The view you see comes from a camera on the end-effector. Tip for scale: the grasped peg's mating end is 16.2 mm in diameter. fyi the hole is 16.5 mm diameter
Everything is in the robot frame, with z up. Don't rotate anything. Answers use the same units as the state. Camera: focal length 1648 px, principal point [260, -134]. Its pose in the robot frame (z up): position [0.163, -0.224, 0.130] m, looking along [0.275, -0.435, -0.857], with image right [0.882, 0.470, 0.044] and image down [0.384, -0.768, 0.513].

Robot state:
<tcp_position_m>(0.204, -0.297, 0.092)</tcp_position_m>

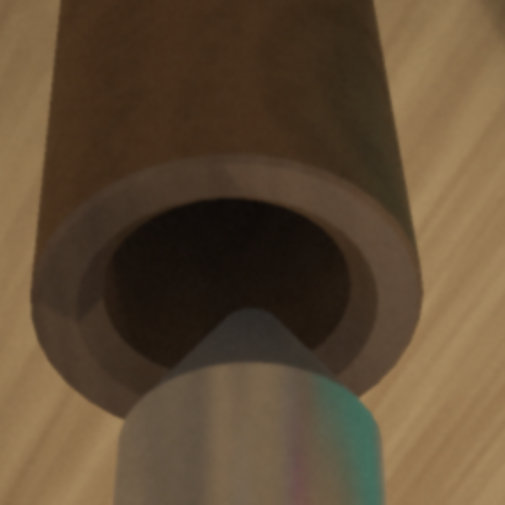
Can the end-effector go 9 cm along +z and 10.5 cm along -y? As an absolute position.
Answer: (0.204, -0.402, 0.182)

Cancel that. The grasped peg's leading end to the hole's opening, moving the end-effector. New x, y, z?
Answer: (0.202, -0.296, 0.092)
